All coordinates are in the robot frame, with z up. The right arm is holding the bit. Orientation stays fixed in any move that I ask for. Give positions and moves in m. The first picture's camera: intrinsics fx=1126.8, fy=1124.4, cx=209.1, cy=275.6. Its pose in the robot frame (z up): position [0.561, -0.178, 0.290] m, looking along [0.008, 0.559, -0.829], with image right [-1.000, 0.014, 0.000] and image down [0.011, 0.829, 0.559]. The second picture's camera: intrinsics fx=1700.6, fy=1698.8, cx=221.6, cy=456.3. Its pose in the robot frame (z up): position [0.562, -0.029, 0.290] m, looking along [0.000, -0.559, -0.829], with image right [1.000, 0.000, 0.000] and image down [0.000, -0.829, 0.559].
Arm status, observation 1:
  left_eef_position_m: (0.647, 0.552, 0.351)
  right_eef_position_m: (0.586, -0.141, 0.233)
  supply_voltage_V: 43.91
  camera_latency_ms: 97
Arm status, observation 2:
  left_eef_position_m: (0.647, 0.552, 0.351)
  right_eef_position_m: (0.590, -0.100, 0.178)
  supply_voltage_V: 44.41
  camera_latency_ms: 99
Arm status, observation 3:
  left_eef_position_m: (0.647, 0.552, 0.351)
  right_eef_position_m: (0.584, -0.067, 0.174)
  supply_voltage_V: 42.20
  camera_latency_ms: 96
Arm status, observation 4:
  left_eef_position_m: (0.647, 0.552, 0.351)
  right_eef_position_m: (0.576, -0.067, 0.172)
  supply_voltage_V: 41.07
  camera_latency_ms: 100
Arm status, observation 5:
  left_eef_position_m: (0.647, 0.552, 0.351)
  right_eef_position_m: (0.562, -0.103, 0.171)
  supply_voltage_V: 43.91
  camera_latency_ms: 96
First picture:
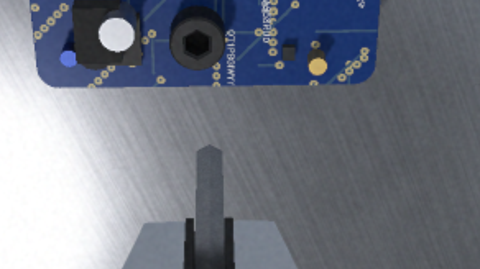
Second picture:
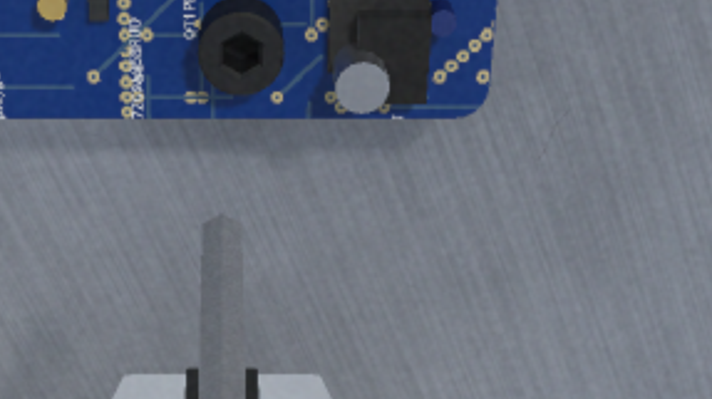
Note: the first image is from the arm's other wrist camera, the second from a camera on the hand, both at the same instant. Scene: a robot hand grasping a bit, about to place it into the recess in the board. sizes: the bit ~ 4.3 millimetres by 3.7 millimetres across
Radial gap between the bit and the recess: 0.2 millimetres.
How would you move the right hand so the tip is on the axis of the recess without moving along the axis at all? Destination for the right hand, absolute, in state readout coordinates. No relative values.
(0.564, -0.102, 0.171)
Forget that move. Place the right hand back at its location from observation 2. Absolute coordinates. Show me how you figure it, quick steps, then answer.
Now at (0.562, -0.103, 0.171)
Move by (0.028, 0.003, 0.007)
x: 0.562 + 0.028 = 0.590
y: -0.103 + 0.003 = -0.100
z: 0.171 + 0.007 = 0.178
=> (0.590, -0.100, 0.178)
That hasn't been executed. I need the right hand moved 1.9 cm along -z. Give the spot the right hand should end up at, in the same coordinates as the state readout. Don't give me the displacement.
(0.562, -0.103, 0.152)
